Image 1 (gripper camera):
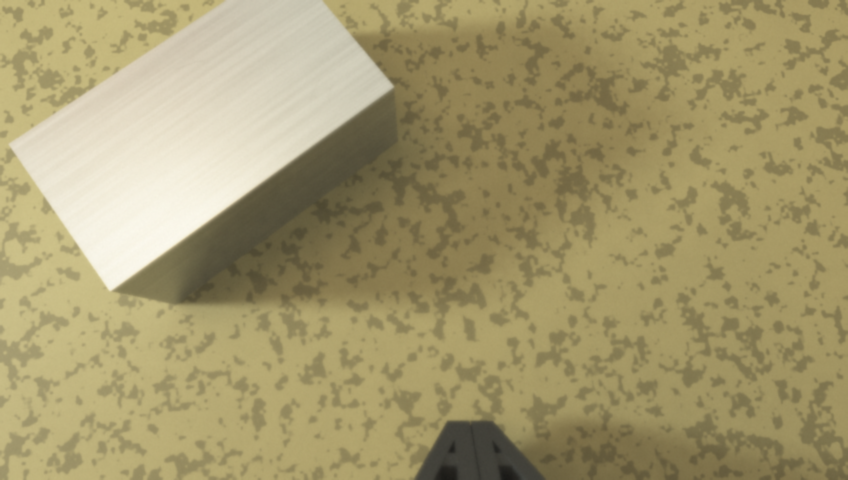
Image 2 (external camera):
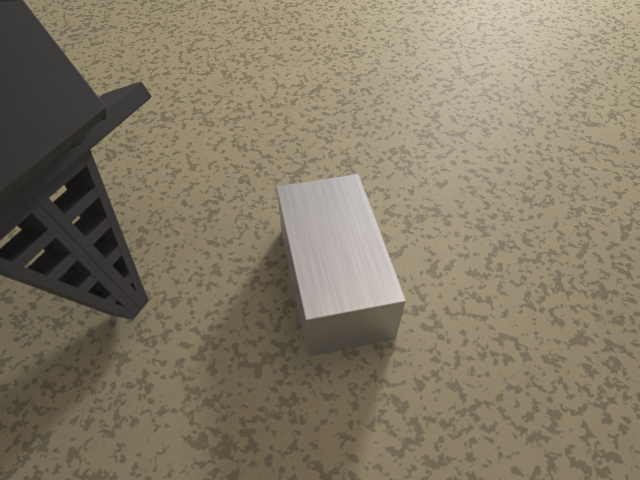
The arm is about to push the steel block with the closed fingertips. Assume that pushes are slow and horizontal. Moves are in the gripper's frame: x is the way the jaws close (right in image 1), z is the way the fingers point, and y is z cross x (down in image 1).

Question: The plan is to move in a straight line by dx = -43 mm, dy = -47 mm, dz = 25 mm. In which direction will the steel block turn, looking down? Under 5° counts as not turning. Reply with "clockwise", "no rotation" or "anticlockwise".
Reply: no rotation
